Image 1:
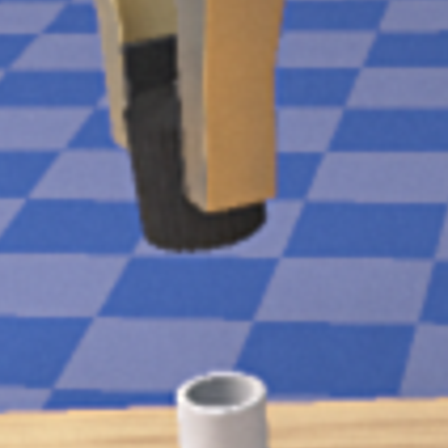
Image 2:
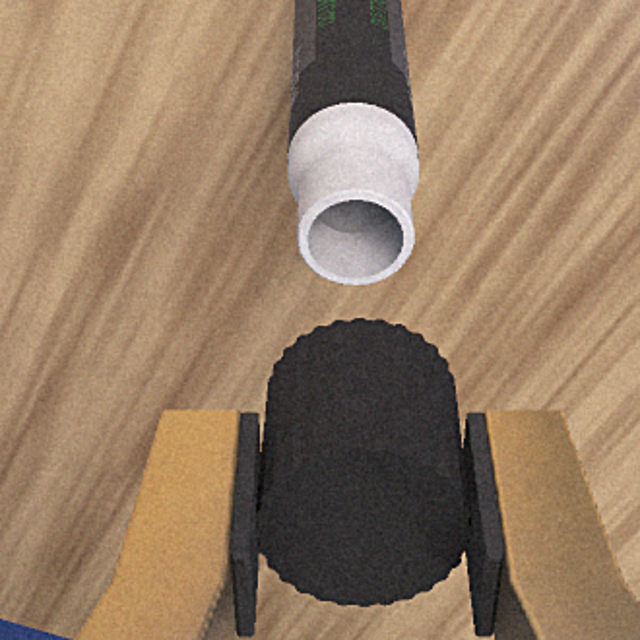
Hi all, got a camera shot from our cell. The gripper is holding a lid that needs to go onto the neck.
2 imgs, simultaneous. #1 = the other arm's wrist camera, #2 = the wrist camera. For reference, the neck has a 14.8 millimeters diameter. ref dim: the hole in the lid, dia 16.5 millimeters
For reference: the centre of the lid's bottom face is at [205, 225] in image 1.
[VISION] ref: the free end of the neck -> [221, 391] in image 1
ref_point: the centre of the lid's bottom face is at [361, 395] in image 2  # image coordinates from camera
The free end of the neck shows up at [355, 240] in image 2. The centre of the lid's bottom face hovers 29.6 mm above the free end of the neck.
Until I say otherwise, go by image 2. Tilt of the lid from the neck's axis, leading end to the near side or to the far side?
far side
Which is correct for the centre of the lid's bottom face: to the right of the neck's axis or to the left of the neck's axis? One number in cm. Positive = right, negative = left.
0.01
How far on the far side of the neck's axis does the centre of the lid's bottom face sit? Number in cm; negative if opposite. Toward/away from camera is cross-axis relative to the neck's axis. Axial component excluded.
-0.07
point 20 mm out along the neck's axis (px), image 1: [213, 280]
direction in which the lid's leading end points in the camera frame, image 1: [0.14, 0.83, 0.55]
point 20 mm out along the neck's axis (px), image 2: [359, 342]
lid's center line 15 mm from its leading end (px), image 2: [362, 492]
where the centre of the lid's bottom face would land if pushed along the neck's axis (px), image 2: [355, 235]
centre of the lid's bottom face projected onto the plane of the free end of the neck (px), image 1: [217, 392]
